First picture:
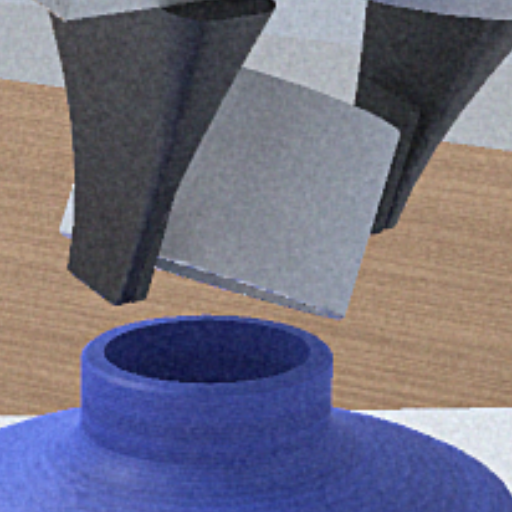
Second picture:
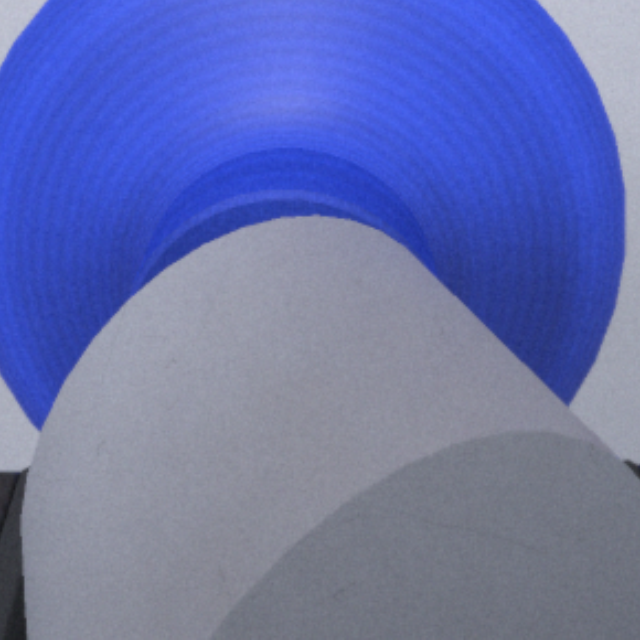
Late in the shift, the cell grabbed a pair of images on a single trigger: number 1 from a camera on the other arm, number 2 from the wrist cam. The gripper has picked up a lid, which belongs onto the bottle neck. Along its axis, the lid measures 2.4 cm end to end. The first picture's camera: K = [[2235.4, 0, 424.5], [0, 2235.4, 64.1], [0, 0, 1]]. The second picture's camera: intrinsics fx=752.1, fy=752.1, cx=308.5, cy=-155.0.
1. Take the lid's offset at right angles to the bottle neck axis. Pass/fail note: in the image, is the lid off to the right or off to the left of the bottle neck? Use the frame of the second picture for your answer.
Off to the left
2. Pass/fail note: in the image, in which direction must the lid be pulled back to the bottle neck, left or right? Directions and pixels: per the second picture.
Right
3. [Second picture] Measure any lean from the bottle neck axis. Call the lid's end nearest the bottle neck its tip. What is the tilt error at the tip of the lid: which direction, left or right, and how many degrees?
Left, 24.5°
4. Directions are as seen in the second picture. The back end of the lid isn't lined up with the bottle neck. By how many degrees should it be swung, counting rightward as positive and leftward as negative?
-24.5°
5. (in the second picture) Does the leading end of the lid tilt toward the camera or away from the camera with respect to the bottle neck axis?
away
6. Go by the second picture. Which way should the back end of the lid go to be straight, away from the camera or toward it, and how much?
Away from the camera, 2.4 degrees.
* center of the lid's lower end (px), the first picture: (201, 276)
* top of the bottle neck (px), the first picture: (207, 350)
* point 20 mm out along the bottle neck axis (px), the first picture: (209, 191)
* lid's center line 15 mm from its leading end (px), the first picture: (238, 158)
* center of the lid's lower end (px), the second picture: (265, 444)
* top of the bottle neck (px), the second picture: (285, 357)
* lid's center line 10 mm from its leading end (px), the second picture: (319, 558)
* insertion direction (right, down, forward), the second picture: [0.01, -0.04, 1.00]
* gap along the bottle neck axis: 9.5 mm
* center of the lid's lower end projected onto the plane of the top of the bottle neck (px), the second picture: (272, 356)
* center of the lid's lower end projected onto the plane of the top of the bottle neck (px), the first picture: (200, 352)
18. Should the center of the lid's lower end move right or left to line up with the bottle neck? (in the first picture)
right
